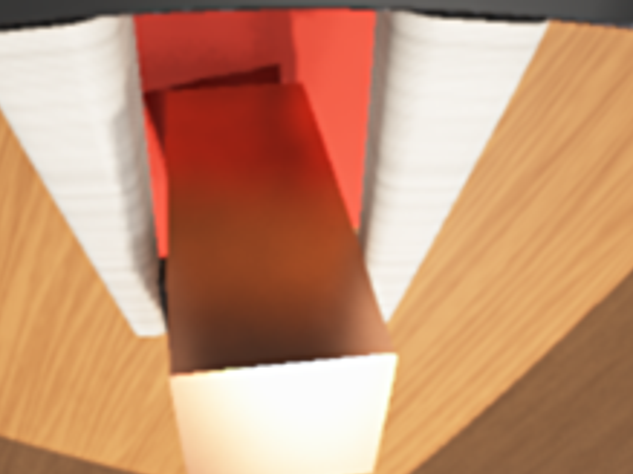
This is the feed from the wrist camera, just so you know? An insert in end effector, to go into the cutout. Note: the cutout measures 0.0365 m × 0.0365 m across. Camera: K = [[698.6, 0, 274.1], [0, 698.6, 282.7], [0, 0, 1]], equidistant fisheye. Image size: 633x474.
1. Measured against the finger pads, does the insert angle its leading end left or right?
Left
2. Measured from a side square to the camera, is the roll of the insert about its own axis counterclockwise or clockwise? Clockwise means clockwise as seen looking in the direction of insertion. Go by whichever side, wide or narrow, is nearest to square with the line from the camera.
Clockwise
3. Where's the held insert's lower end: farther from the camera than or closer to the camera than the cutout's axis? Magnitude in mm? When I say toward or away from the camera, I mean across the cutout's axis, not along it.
Closer, 2.5 mm
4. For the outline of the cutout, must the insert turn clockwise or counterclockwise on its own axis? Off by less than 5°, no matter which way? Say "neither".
Counterclockwise
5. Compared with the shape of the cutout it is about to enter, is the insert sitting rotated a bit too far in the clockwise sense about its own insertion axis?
Yes
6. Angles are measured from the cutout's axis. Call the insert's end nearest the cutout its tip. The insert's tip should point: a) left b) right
b
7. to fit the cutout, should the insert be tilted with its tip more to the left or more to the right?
right
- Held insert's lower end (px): [236, 144]
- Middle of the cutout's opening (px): [224, 137]
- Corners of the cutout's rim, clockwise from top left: [141, 94], [277, 67], [300, 179], [177, 201]
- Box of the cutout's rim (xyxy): [141, 67, 300, 201]
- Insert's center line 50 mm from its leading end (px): [257, 270]
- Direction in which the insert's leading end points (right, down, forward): [-0.13, -0.68, 0.72]
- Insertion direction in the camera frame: [-0.03, -0.69, 0.72]
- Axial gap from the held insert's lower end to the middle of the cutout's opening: 7.1 mm
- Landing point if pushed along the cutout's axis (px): [237, 130]
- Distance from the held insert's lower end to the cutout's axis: 4.3 mm
